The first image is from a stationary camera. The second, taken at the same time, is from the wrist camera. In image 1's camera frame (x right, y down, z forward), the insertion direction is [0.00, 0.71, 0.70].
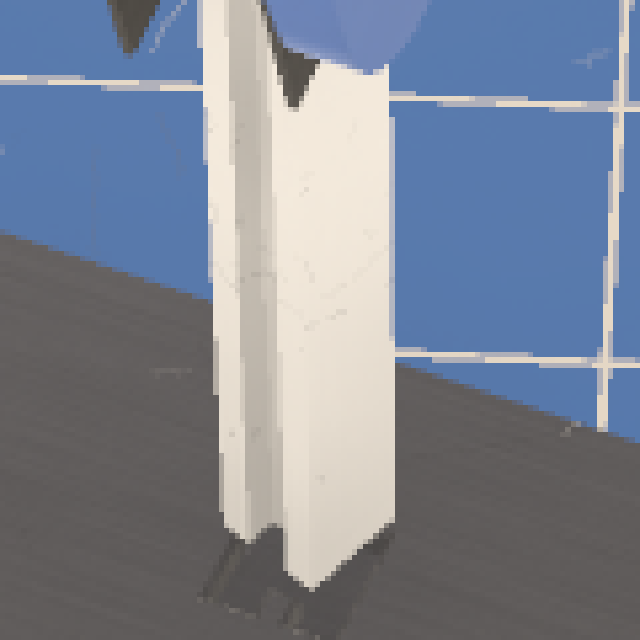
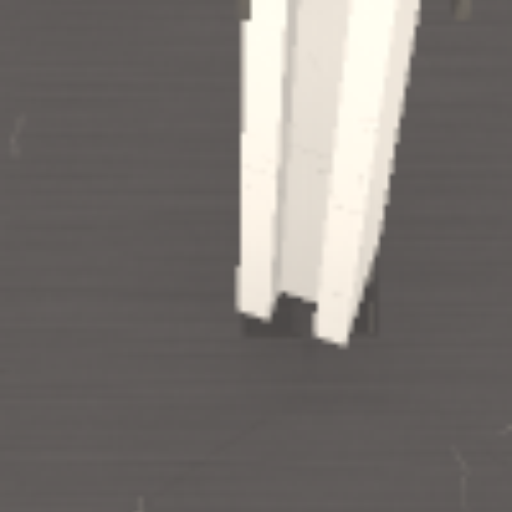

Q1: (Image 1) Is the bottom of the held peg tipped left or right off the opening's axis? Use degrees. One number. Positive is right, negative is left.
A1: 0
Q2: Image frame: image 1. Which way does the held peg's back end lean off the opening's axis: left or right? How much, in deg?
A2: 0°
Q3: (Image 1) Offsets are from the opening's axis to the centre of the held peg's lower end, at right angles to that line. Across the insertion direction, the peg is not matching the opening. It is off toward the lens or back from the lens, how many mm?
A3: Back from the lens, 1.2 mm.
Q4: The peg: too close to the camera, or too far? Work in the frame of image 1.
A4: Too far
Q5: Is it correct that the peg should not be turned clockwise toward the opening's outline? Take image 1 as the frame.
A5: Yes
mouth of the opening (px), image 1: (298, 565)
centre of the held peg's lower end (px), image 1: (309, 520)
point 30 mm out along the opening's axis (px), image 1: (288, 245)
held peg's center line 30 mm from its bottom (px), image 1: (300, 197)
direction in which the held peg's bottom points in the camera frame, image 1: [0.00, 0.71, 0.70]
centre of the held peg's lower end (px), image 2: (308, 277)
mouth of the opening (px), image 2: (309, 271)
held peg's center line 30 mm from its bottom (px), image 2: (326, 97)
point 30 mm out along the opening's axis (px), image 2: (327, 94)
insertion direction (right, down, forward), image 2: [0.00, 0.50, 0.87]
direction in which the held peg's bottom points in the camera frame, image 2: [0.00, 0.50, 0.87]
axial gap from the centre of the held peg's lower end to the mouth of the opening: 2.8 mm
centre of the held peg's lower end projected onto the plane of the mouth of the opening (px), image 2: (307, 290)
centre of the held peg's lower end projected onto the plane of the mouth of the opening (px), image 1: (310, 549)
